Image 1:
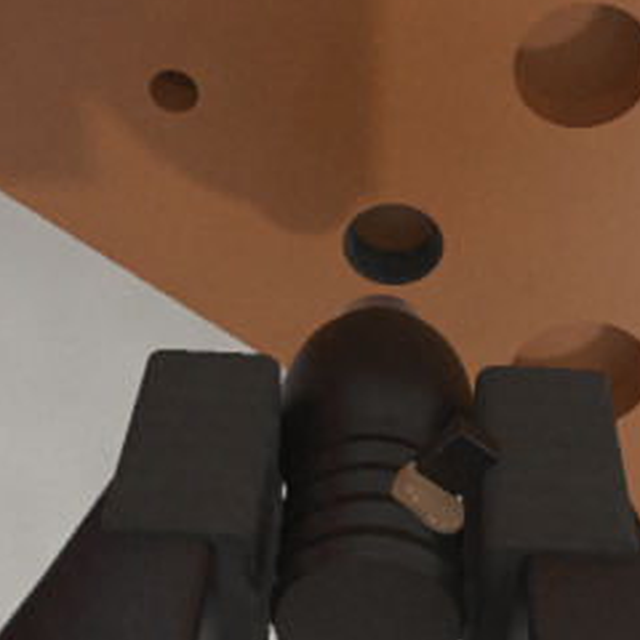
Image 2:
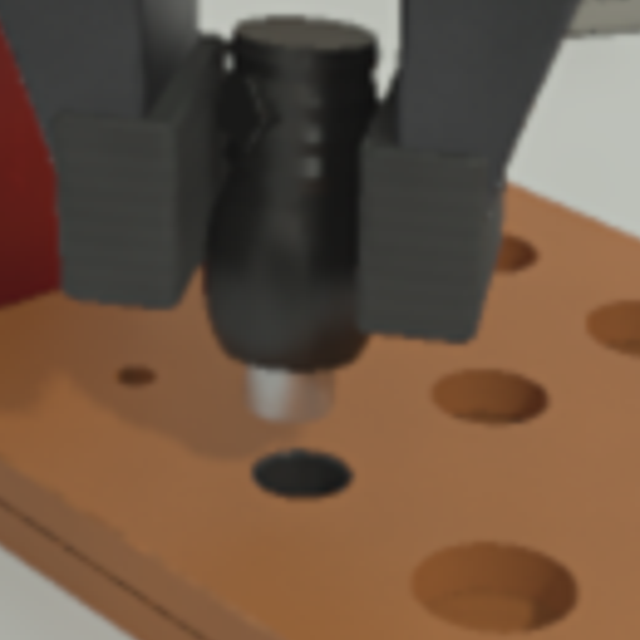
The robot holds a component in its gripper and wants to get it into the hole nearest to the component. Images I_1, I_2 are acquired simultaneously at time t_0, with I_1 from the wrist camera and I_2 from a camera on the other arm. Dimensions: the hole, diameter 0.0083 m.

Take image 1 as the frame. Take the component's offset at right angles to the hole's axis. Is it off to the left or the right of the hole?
left

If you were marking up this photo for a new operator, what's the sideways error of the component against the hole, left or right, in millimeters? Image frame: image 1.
Left, 0.9 mm

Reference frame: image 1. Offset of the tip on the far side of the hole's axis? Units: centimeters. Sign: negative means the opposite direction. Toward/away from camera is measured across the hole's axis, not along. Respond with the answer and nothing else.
0.31

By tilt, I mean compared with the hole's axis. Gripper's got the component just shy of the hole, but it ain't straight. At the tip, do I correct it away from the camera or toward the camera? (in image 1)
Toward

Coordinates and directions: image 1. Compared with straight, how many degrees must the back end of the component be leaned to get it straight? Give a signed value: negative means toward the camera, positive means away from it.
+6°
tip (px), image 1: (379, 331)
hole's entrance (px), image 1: (393, 245)
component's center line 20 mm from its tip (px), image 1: (372, 494)
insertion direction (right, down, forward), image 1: [0.02, -0.53, 0.85]
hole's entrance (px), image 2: (302, 474)
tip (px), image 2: (287, 406)
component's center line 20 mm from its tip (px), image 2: (298, 177)
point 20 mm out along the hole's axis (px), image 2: (307, 266)
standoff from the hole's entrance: 0.83 cm
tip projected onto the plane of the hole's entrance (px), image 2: (286, 489)
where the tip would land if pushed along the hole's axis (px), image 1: (382, 272)

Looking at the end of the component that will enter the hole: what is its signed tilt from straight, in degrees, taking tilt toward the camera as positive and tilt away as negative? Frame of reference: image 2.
6°
